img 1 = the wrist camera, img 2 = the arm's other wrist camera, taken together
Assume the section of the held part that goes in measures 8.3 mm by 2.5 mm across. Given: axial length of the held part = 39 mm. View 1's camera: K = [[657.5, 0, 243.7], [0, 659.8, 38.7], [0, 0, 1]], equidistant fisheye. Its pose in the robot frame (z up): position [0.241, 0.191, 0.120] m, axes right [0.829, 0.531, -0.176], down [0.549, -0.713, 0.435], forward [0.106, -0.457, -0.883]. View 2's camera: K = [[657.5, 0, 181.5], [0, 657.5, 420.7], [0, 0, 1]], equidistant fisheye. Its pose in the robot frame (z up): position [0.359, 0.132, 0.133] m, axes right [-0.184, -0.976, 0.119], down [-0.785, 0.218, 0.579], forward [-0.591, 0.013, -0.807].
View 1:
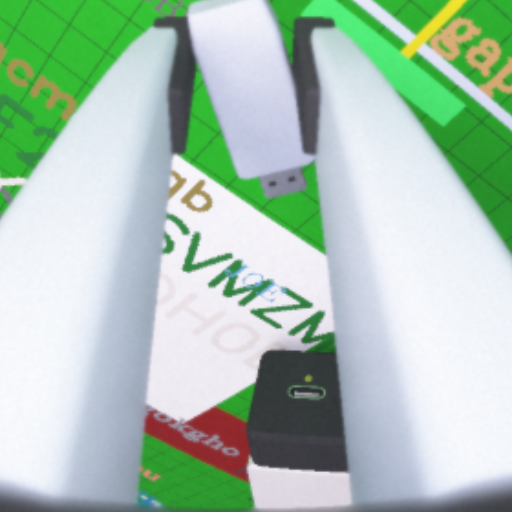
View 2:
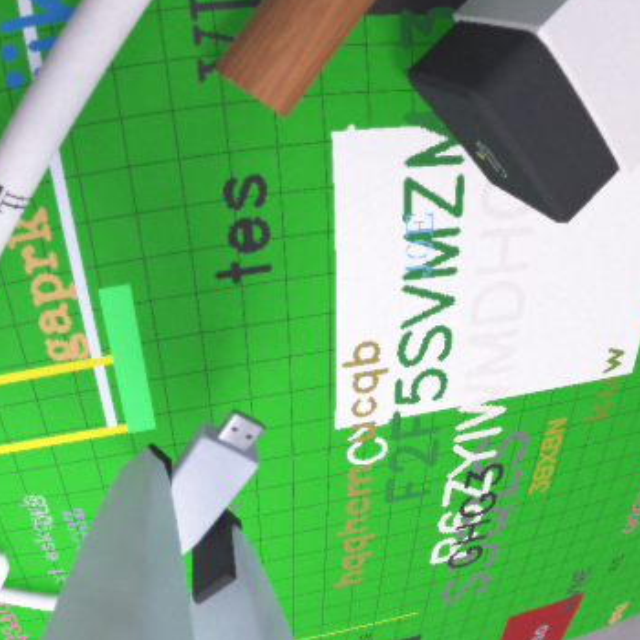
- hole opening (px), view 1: (306, 392)
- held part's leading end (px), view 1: (286, 191)
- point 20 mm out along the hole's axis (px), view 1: (304, 347)
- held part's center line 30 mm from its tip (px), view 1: (241, 51)
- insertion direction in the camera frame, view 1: [0.09, 0.90, 0.43]
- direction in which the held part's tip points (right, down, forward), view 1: [0.28, 0.89, 0.37]
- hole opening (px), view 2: (492, 159)
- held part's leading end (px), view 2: (250, 418)
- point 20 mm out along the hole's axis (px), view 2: (424, 227)
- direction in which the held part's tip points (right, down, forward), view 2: [0.50, -0.73, -0.46]
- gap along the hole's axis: 73.0 mm
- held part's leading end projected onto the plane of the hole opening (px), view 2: (505, 168)
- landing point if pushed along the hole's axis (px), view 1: (300, 404)
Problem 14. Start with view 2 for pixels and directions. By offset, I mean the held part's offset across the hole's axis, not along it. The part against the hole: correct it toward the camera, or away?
away
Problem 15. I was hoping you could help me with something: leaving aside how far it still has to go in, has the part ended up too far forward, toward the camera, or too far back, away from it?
forward
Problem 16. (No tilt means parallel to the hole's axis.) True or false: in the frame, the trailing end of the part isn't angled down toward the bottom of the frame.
False
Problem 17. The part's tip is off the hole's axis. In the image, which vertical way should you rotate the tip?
Down
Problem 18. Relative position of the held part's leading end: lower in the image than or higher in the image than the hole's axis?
lower
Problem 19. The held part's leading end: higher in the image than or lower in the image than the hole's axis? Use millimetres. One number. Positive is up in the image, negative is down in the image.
-3.1
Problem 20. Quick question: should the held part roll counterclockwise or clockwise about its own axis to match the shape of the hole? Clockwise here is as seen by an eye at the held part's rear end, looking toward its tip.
clockwise
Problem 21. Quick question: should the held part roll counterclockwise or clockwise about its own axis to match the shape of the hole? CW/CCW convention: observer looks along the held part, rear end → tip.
clockwise
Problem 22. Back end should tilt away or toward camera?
toward
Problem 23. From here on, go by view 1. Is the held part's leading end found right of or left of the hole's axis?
left
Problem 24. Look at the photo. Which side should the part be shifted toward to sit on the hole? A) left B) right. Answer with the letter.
B
